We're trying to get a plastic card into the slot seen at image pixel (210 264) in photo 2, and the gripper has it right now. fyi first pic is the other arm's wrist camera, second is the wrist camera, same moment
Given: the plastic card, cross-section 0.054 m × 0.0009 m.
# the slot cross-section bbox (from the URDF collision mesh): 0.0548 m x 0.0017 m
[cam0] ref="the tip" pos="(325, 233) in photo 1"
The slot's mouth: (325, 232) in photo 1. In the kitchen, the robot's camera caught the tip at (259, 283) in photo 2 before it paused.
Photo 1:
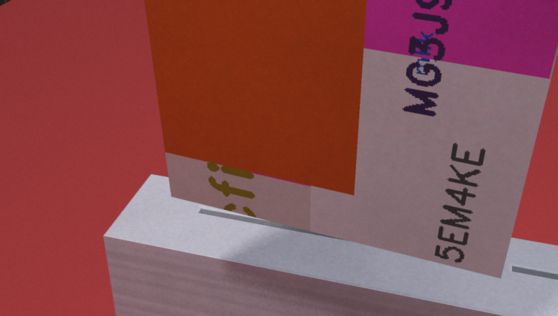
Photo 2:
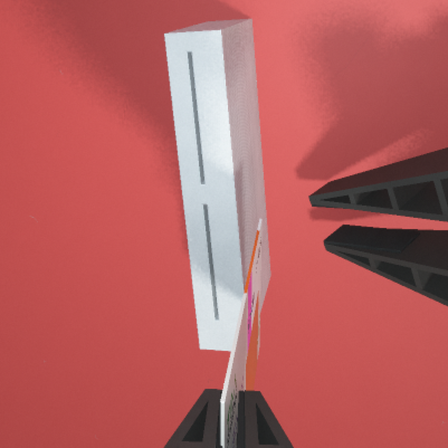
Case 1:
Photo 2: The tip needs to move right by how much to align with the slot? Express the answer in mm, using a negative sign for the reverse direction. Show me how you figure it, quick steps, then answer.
Tip at (259, 283), slot at (210, 264)
Gap along the axis ≈ 20.2 mm
Pushed straight in, it lands at (268, 256)
Its miss has a component of 50.1 px right
Scale that way ≈ 2.38 px/mm
Offset = 50.1 / 2.38 = 21.1 mm
Final answer: -21.1

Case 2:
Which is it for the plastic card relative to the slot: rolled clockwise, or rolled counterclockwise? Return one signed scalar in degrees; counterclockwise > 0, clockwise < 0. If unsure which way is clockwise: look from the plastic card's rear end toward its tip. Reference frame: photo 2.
-5

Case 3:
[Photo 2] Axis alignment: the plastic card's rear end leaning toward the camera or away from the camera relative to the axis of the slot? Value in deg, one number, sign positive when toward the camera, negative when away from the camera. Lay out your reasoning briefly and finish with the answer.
If it were straight, the plastic card would be seen about 34° from end-on
It's seen about 33° from end-on
Its rear end leans 34 - 33 = 1° toward the camera, so its tip points away from the camera
Final answer: +1

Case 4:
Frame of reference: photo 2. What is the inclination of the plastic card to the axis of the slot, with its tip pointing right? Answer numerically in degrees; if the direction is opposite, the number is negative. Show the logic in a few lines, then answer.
Tip at (259, 283)
50 mm back along its center line: (243, 382)
If it were straight, that would be at (229, 381)
The difference has a component of 12.9 px right
At about 3.55 px/mm, that's 12.9 / 3.55 = 3.6 mm
Its rear end leans asin(3.6 / 50) = 4° that way, so its tip points left
Final answer: -4

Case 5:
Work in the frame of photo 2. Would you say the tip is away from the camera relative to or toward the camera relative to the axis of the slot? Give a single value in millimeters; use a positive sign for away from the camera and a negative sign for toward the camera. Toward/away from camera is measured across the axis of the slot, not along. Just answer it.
-14.6

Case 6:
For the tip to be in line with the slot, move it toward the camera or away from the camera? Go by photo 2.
Away
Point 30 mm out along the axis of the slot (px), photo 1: (333, 101)
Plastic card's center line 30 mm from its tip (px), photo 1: (331, 67)
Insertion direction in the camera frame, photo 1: [-0.01, 0.84, 0.54]
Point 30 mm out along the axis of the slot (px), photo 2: (189, 306)
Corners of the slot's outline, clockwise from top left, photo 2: (202, 206), (206, 206), (218, 319), (214, 319)
